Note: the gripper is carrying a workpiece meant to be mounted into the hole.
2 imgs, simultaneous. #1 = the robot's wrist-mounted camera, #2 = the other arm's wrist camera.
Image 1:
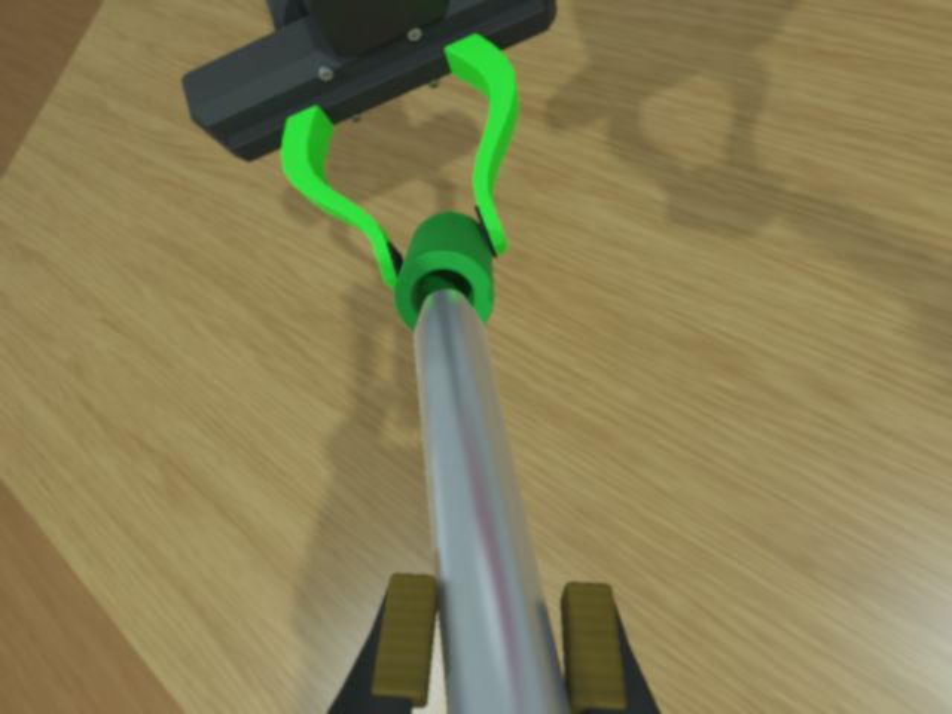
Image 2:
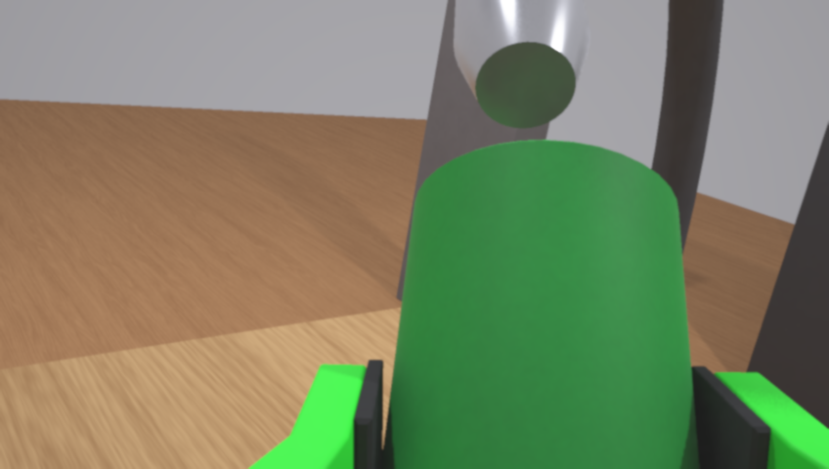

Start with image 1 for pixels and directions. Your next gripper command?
Swing the workpiece's tail end 11 degrees left and 14 degrees closer to the camera, pivoting on its leading end. Move the workpiece 0.0006 m left and 0.0050 m farther from the camera. Then push it straight in.
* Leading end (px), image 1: (445, 307)
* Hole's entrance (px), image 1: (444, 299)
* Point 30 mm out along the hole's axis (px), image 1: (437, 347)
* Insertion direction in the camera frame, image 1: [0.01, -0.50, 0.86]
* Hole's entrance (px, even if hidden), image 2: (542, 216)
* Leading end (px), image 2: (525, 87)
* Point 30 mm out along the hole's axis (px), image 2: (547, 33)
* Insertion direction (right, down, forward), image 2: [-0.11, 0.86, -0.50]
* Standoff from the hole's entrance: 0.0163 m
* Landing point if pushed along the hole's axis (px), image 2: (520, 195)
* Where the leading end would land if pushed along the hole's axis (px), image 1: (448, 284)

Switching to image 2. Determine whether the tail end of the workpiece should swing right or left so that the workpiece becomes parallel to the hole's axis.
Right

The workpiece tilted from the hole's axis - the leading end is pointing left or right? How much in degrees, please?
Right, 4 degrees
